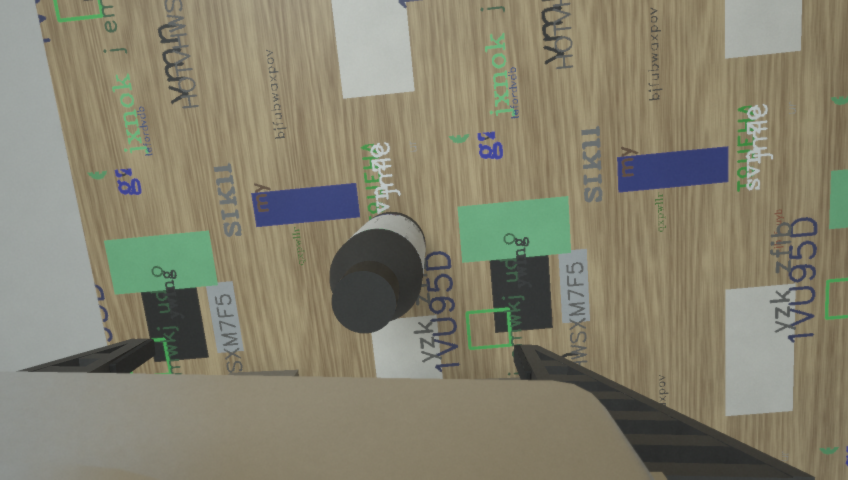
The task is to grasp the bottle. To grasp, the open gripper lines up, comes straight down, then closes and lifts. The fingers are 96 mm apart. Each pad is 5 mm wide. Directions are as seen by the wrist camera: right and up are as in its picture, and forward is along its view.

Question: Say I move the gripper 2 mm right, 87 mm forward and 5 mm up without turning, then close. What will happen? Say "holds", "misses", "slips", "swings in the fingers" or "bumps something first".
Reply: holds

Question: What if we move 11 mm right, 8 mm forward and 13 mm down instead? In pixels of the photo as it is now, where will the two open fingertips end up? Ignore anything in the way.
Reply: (211, 384) and (548, 390)
